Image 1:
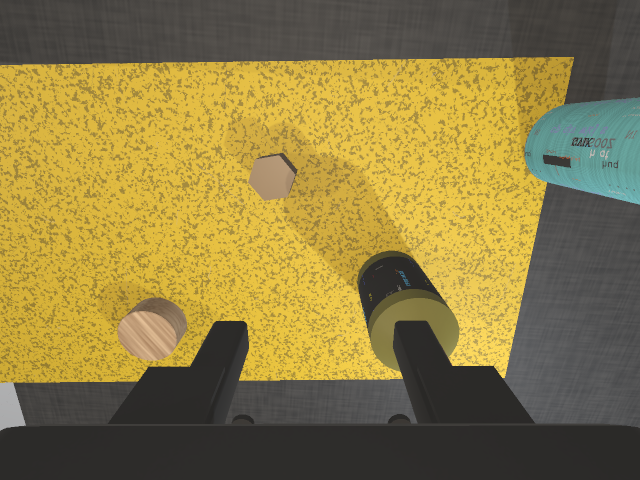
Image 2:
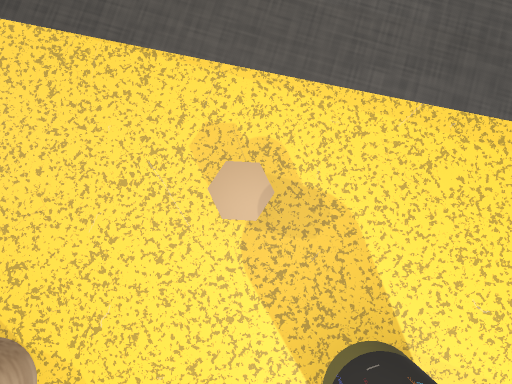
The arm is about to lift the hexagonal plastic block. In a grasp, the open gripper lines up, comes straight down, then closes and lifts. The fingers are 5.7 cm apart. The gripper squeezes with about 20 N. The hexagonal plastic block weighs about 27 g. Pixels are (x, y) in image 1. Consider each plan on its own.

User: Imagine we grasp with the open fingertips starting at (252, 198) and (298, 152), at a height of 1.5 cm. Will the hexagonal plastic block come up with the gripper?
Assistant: Yes

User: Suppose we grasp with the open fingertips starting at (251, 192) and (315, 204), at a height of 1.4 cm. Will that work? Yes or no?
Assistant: No

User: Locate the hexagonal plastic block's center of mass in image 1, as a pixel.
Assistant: (273, 176)

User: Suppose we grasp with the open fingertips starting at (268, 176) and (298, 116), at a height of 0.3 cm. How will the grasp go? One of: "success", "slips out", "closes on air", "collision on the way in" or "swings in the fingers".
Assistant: collision on the way in

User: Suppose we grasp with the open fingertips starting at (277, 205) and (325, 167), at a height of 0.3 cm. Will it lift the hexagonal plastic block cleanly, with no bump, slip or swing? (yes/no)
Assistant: no

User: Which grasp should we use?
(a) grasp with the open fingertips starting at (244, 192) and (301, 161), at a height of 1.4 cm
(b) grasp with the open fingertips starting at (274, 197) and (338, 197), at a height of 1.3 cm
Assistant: (a)

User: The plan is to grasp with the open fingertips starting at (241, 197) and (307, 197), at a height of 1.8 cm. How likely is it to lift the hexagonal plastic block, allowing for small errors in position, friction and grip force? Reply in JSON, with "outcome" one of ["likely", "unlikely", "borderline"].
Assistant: {"outcome": "borderline"}
